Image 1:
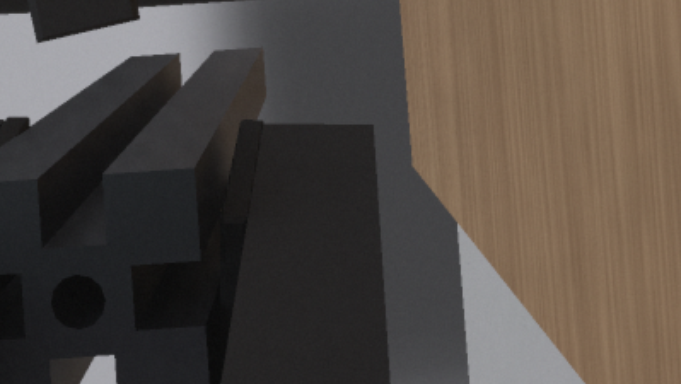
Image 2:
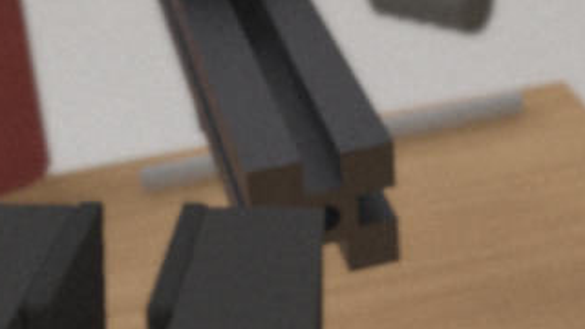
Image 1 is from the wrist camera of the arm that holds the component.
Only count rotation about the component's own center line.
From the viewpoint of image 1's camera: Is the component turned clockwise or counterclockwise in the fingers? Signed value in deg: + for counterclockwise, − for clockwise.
+5

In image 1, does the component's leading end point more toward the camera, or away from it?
away

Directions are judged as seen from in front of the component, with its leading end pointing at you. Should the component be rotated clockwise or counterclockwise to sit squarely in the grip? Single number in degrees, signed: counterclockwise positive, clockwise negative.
+5

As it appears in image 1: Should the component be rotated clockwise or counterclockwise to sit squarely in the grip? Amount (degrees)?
clockwise, 5 degrees
